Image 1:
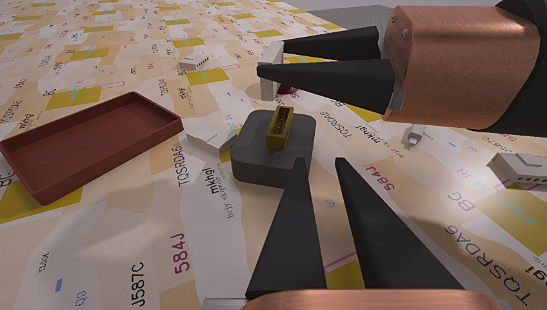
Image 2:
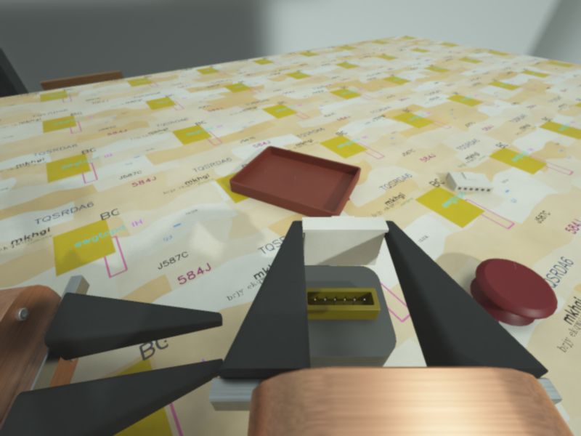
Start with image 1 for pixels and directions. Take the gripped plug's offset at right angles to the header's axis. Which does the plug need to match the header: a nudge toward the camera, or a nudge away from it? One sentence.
It needs a nudge away from the camera.
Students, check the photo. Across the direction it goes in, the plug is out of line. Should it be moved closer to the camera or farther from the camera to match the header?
Farther
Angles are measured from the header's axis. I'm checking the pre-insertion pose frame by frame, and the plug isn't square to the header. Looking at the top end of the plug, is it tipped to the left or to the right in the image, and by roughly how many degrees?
To the left, about 2°
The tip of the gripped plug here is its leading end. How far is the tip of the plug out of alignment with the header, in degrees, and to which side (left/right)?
2 degrees, right
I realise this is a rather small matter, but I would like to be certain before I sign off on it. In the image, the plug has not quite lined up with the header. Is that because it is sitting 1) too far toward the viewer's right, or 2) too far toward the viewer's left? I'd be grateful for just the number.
2
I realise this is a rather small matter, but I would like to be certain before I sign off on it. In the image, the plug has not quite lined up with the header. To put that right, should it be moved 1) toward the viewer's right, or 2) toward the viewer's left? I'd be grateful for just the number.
1
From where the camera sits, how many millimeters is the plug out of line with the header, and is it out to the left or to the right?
6.6 mm, to the left
